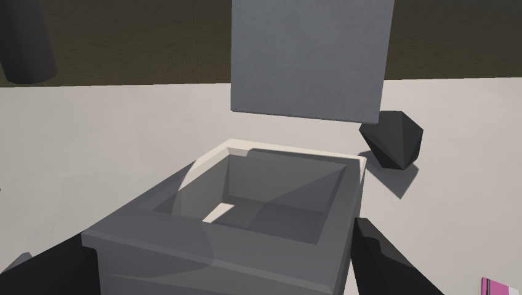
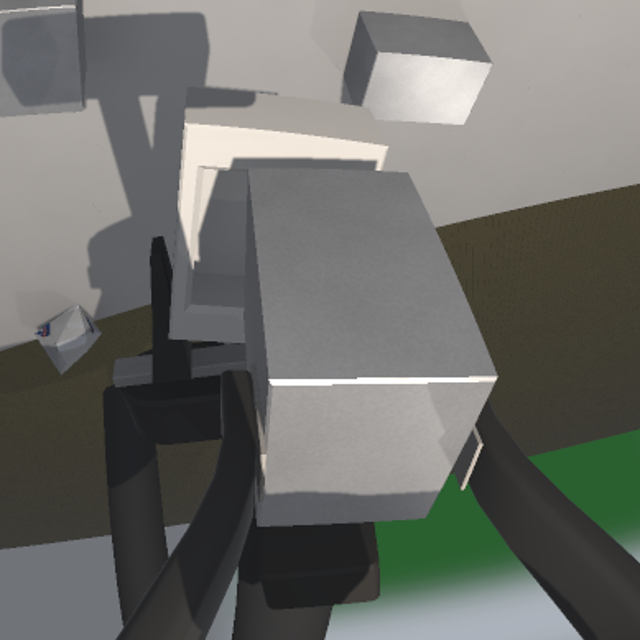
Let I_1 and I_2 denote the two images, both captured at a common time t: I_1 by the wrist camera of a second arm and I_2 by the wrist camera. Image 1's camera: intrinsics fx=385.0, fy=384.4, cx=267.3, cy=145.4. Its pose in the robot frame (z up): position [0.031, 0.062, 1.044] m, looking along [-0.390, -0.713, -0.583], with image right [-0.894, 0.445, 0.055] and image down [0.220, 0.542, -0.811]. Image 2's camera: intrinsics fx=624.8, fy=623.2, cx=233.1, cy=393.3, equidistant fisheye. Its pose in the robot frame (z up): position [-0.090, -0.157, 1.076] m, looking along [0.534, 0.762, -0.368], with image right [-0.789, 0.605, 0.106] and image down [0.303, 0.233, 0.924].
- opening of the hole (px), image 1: (259, 182)
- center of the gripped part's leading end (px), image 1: (310, 102)
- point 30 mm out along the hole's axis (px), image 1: (263, 84)
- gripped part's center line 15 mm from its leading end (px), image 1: (314, 55)
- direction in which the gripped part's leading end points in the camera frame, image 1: [-0.04, 0.95, 0.30]
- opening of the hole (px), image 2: (265, 250)
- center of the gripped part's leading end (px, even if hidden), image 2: (319, 248)
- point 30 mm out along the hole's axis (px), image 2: (272, 316)
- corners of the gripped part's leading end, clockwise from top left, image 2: (250, 168), (404, 173), (374, 313), (245, 314)
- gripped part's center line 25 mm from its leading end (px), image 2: (333, 311)
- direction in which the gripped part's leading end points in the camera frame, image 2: [-0.03, -0.77, 0.64]
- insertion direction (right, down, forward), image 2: [-0.03, -0.77, 0.64]
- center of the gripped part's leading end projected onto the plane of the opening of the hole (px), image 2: (309, 202)
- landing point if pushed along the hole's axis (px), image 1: (305, 167)

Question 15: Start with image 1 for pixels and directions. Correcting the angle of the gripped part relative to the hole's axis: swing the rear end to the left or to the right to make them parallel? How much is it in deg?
0 degrees

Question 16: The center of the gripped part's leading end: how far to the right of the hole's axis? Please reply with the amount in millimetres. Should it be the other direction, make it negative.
14.7

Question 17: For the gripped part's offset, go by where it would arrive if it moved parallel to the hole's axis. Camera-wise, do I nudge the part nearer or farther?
nearer

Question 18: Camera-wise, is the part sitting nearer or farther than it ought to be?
farther

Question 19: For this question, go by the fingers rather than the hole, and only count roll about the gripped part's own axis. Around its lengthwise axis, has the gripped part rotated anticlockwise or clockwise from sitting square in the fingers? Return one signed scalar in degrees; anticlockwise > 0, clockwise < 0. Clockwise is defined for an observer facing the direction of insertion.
0

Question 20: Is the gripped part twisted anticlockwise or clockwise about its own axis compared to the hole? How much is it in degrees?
6 degrees anticlockwise
